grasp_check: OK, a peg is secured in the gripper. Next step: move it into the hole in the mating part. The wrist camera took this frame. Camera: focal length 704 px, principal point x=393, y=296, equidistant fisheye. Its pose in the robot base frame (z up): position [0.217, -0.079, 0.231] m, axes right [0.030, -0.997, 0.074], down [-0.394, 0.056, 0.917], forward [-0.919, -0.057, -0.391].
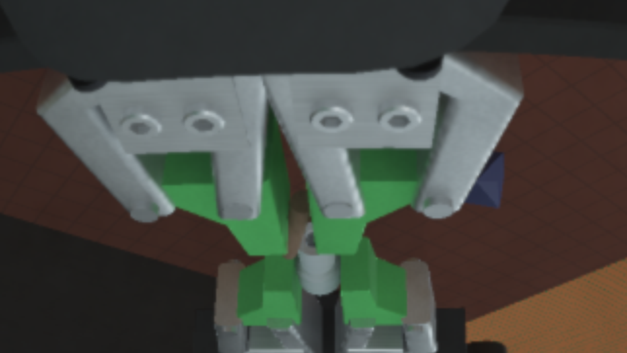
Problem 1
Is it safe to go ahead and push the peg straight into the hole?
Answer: Not yet. Tilt the peg's rear end 5 degrees to the left and 17 degrees away from the viewer, pivoting on its tip. Move the peg 6.5 mm to the right and 2.9 mm away from the viewer. Then guide it straight in.
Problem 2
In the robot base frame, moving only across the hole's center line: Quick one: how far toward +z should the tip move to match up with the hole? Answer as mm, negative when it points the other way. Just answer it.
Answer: -3.9
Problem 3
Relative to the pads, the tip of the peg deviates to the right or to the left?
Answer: Left
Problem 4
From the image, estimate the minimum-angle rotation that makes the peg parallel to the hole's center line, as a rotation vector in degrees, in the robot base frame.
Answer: [0, 16, 8]
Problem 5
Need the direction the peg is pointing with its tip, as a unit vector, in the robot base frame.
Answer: [-0.94, 0.14, -0.31]
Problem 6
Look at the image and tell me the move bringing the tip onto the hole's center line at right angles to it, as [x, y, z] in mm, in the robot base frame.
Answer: [0.1, -6.0, -3.9]
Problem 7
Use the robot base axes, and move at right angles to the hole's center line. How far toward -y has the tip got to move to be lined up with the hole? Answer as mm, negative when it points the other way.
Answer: 6.0
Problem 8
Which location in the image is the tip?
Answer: x=289, y=251
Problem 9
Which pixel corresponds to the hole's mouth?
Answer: x=314, y=238
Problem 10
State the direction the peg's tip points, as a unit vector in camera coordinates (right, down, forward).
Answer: [-0.19, 0.10, 0.98]
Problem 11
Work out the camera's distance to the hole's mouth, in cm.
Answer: 17.2 cm
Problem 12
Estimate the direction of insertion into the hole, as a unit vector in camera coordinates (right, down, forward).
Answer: [-0.03, 0.36, 0.93]
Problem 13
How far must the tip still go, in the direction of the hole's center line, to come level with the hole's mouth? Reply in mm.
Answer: 1.8 mm
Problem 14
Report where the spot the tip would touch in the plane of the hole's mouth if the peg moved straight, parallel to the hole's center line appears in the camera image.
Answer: x=290, y=254
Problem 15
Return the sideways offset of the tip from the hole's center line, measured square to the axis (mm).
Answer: 7.2 mm
